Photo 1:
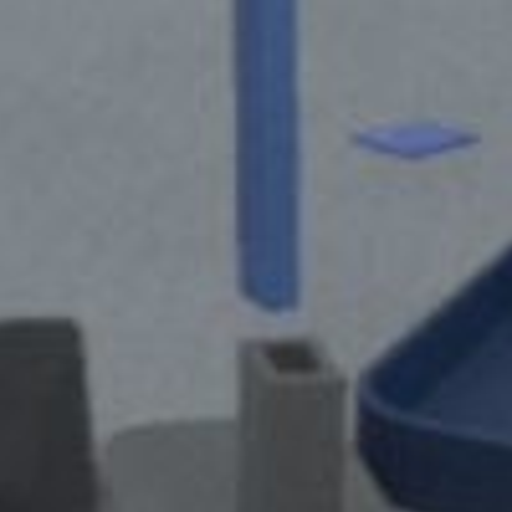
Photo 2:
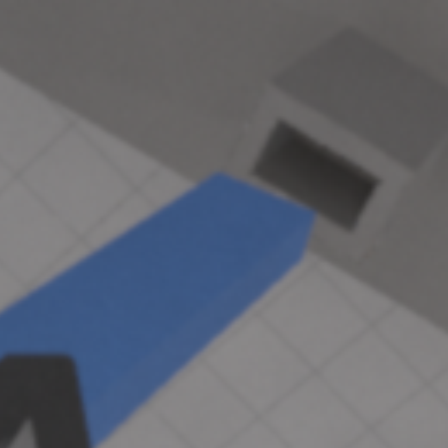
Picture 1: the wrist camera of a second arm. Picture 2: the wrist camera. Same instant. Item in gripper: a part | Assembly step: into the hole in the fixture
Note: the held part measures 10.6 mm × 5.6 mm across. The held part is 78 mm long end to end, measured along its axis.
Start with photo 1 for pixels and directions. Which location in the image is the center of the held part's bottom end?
(268, 301)

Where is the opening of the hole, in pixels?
(291, 357)

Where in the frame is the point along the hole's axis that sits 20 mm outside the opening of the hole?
(295, 232)

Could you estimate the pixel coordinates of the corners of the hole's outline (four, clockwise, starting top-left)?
(260, 344), (304, 340), (324, 370), (278, 374)

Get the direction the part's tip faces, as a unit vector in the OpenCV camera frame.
[0.00, 0.96, 0.29]

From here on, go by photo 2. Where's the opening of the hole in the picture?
(314, 177)

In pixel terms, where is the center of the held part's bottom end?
(261, 215)

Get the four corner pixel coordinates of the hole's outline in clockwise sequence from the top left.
(278, 119), (379, 180), (349, 233), (249, 173)

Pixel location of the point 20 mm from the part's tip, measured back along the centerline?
(185, 274)

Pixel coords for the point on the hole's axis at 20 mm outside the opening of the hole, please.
(260, 231)

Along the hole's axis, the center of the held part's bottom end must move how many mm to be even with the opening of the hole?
8.5 mm

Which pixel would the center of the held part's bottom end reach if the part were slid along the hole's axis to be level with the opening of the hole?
(284, 193)

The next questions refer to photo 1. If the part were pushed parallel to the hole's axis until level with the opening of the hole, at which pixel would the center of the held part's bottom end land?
(267, 354)

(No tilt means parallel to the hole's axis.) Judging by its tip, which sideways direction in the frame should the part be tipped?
Left

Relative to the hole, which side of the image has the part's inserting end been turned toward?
Right

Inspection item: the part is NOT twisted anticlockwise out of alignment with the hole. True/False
False

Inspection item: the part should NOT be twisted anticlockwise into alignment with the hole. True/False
True

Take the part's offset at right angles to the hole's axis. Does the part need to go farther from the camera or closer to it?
Closer to the camera, by 1.0 mm.

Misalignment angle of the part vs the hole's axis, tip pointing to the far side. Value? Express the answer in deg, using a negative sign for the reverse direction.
-3
